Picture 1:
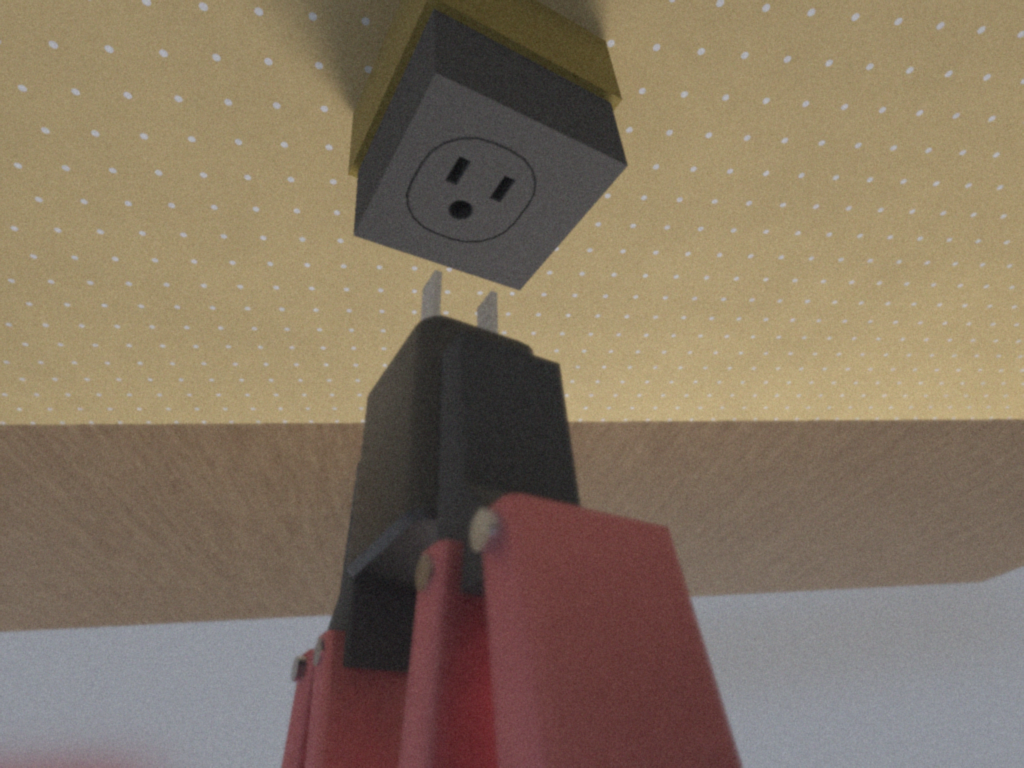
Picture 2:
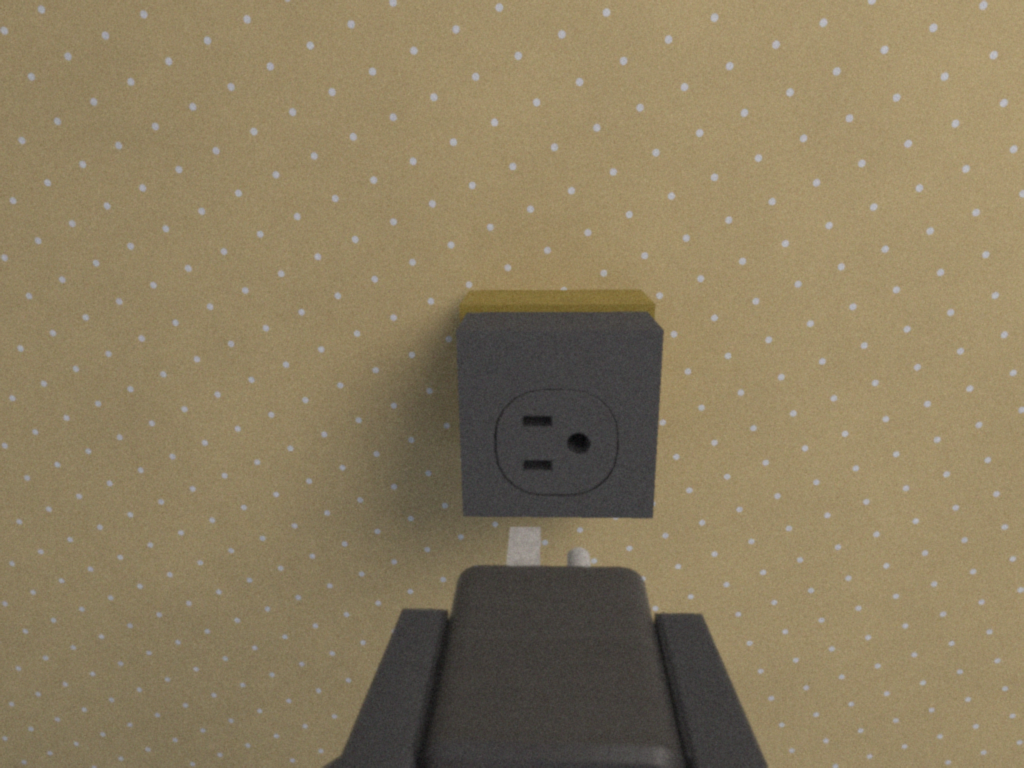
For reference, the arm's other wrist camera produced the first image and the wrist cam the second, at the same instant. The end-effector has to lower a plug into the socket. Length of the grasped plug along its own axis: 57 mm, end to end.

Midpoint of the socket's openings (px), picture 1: (471, 194)
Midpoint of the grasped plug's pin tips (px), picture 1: (449, 304)
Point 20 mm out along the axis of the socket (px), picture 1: (474, 251)
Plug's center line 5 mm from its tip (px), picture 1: (449, 321)
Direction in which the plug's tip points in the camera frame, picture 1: [-0.03, -0.82, 0.57]
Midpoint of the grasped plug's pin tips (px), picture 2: (550, 555)
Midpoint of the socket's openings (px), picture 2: (556, 444)
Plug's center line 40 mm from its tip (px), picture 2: (550, 713)
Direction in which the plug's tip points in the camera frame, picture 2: [0.05, -0.35, 0.93]
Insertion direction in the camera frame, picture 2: [0.04, -0.29, 0.96]
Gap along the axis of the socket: 41.0 mm
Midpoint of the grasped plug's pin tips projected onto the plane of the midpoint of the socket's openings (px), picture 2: (547, 473)
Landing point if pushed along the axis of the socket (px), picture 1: (444, 176)
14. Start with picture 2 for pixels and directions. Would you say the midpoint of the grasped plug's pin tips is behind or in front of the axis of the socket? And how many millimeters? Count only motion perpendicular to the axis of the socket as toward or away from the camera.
Behind, 8.3 mm
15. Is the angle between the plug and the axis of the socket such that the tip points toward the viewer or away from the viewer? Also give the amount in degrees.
Toward, 4°
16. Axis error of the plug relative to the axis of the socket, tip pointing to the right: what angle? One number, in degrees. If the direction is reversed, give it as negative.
1
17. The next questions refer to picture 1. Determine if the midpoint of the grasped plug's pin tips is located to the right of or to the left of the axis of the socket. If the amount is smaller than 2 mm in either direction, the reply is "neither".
Left
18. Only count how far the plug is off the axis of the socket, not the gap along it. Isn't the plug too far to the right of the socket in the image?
No
